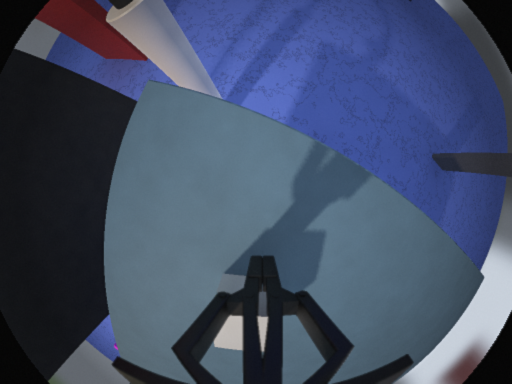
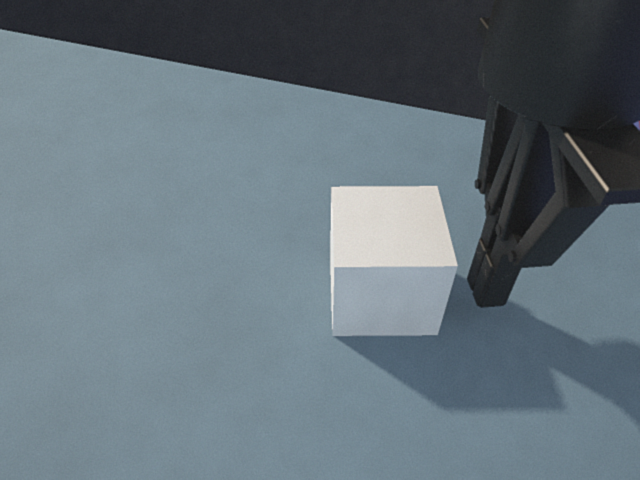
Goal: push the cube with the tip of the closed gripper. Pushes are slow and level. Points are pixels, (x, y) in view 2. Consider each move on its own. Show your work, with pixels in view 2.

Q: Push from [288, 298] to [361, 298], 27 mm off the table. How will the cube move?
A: Center of mass: [384, 261]
Looking along the push, its line passes 24 mm right of the center of mass.
Pushing on the right turns it counterclockwise.
Answer: It slides, and turns counterclockwise by about 20° (seen from above).

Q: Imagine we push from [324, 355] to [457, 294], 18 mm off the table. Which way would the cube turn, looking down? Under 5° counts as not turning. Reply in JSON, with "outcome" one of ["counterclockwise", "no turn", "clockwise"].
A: Center of mass: [384, 261]
Looking along the push, its line passes 29 mm right of the center of mass.
Pushing on the right turns it counterclockwise.
Answer: {"outcome": "counterclockwise"}

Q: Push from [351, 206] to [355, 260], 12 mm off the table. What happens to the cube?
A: Center of mass: [384, 261]
Looking along the push, its line passes 13 mm right of the center of mass.
Pushing on the right turns it counterclockwise.
Answer: It slides, and turns counterclockwise by about 25° (seen from above).

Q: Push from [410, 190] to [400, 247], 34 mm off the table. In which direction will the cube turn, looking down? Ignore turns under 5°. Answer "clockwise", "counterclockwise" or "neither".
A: Center of mass: [384, 261]
Looking along the push, its line passes 7 mm left of the center of mass.
Pushing on the left turns it clockwise.
Answer: clockwise

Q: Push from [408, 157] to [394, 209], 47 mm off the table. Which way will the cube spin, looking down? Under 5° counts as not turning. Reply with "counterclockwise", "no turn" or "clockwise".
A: Center of mass: [384, 261]
The line of the push goes through the center of mass.
That leaves almost no lever to turn it.
Answer: no turn
